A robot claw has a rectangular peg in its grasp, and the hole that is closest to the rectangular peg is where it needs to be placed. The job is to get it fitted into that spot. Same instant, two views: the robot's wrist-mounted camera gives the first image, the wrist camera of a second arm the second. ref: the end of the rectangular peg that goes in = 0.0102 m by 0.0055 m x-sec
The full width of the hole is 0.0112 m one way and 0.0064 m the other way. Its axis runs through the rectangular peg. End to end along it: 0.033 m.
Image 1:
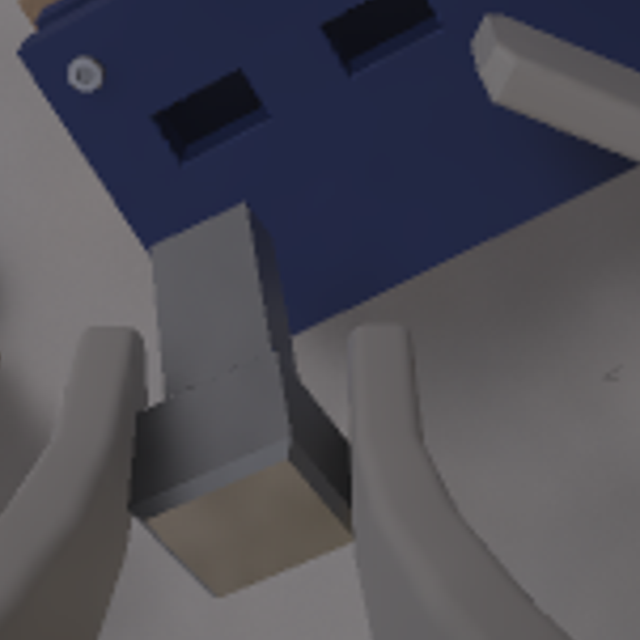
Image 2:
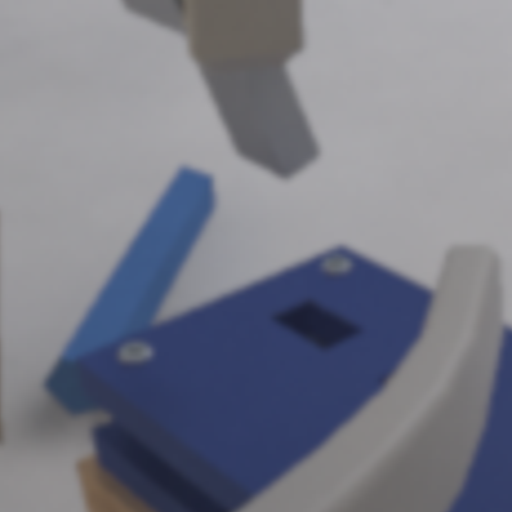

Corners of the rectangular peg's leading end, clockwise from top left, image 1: (157, 244), (242, 203), (264, 232), (180, 272)

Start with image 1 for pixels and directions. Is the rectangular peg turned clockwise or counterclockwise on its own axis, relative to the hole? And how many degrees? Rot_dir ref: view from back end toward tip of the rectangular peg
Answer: Clockwise, 2 deg
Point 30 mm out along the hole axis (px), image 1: (187, 236)
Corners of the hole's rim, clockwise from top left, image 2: (269, 316), (308, 299), (363, 329), (325, 348)
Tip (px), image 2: (280, 158)
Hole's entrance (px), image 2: (316, 323)

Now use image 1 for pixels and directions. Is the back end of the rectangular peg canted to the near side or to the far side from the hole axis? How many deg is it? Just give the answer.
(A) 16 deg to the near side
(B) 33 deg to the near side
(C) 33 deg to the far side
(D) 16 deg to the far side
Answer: D

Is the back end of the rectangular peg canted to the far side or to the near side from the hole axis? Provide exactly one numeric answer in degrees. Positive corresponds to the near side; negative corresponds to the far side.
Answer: -16
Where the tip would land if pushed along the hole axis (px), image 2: (295, 332)
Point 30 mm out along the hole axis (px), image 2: (300, 103)

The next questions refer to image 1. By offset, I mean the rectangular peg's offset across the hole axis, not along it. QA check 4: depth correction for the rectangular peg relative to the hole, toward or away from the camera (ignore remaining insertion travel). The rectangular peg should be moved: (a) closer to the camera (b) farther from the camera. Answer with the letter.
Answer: a

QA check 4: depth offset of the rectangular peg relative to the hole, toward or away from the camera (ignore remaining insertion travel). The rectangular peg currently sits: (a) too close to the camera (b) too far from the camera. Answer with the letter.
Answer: b
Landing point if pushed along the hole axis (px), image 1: (226, 144)
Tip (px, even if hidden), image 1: (210, 238)

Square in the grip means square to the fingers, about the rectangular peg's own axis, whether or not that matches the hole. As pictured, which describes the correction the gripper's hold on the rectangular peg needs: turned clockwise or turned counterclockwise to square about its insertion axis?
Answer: It needs to be turned clockwise.

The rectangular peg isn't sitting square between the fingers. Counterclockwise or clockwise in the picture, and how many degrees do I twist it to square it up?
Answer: Clockwise, 25°
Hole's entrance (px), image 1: (210, 118)

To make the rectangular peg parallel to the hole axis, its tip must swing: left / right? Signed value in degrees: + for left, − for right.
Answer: -12

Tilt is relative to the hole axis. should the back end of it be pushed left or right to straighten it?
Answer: left
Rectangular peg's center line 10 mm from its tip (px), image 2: (250, 90)
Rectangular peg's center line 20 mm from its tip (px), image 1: (233, 399)
